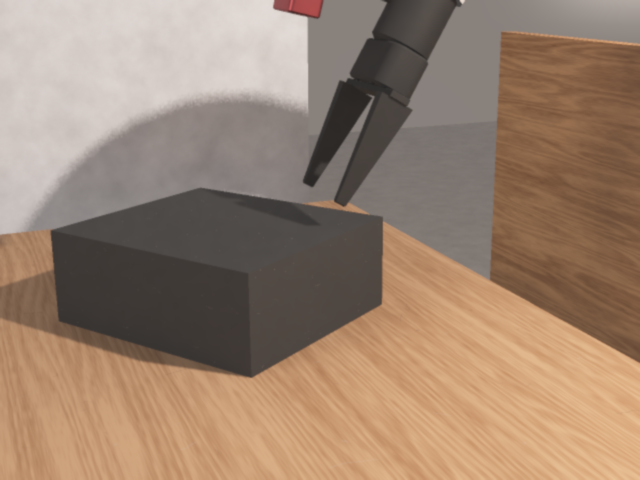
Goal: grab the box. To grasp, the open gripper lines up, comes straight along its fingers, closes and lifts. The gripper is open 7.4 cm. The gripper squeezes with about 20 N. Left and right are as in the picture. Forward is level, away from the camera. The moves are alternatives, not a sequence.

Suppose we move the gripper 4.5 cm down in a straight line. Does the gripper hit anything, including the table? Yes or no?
Yes

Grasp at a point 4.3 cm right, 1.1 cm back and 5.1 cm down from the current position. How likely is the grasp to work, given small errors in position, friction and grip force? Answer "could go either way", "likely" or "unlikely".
unlikely

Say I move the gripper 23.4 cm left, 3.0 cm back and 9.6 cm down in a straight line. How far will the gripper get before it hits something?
About 5.2 cm

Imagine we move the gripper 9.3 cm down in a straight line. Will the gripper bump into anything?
Yes.
